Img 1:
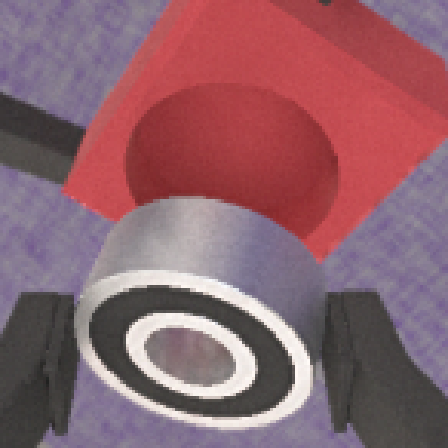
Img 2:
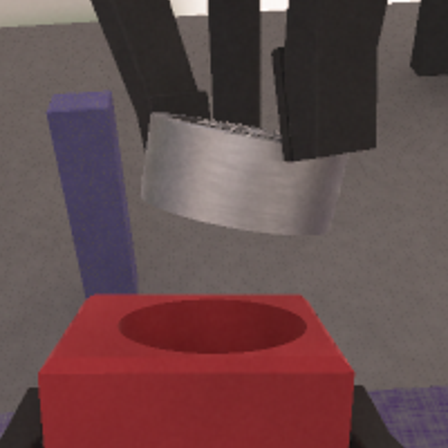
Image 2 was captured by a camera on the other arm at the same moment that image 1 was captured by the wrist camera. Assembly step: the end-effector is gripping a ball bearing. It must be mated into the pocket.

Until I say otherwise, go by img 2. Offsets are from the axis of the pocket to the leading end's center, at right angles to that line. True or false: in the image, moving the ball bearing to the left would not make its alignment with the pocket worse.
True
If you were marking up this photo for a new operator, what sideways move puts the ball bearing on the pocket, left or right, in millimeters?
Left, 5 mm
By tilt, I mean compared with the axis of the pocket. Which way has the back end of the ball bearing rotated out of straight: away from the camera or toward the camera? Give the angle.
Toward the camera, 3°
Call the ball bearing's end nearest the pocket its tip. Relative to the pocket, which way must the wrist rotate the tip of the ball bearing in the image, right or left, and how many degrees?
Right, 10 degrees
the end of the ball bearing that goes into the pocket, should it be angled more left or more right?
right
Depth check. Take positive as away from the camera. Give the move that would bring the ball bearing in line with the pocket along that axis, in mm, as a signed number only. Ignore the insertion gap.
-3
